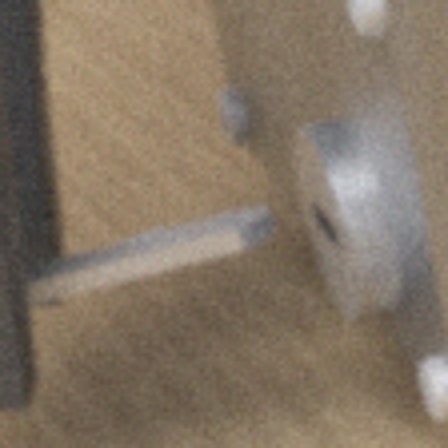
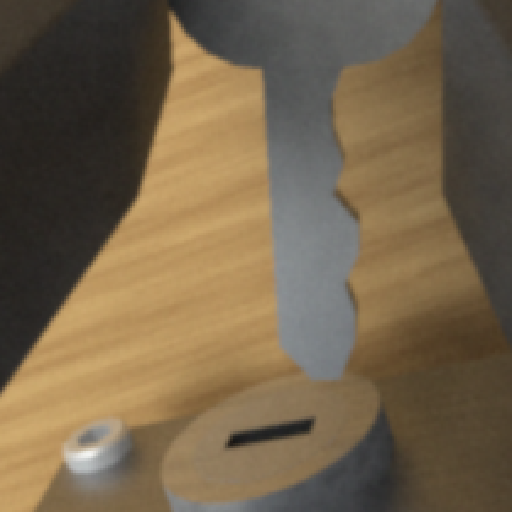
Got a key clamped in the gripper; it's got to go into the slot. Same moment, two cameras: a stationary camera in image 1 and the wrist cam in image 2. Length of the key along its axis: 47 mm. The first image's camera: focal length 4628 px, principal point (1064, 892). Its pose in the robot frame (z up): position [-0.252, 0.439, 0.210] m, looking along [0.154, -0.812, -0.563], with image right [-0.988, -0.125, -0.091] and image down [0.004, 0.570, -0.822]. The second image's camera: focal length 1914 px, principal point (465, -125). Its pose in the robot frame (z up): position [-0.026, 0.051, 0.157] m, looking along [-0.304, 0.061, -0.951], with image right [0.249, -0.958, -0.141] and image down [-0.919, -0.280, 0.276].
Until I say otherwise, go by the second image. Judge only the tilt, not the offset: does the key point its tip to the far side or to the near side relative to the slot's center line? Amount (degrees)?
Near side, 1°
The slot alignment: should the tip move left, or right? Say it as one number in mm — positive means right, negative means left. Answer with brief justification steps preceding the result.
Tip at (327, 374), slot at (270, 433)
Gap along the axis ≈ 3.7 mm
Pushed straight in, it lands at (341, 414)
Its miss has a component of 73.1 px right
Scale that way ≈ 12.63 px/mm
Offset = 73.1 / 12.63 = 5.8 mm
=> -5.8
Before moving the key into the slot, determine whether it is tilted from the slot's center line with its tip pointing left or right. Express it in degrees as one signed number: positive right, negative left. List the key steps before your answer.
Tip at (327, 374)
20 mm back along its center line: (313, 133)
If it were straight, that would be at (249, 149)
The difference has a component of 65.4 px right
At about 12.97 px/mm, that's 65.4 / 12.97 = 5.0 mm
Its back end leans asin(5.0 / 20) = 14° that way, so its tip points left
=> -14
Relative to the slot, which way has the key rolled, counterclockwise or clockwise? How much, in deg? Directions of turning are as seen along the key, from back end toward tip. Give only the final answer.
Counterclockwise, 8°
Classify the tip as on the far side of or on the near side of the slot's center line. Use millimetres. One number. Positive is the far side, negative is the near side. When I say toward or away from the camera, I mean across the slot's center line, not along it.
-1.5
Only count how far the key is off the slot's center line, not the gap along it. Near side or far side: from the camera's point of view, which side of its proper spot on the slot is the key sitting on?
Near side
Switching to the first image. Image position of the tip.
(271, 219)
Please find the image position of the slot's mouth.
(326, 225)
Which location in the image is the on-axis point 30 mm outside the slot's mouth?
(11, 309)
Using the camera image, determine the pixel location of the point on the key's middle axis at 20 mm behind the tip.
(64, 274)
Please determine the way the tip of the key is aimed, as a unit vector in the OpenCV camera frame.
[0.96, -0.26, 0.04]
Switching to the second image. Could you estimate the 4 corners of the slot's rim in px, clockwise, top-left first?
(231, 433), (316, 417), (310, 433), (223, 450)
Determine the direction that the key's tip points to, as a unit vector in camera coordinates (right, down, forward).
[0.04, 0.98, 0.17]
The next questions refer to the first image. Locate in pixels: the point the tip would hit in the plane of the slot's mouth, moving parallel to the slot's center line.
(309, 209)
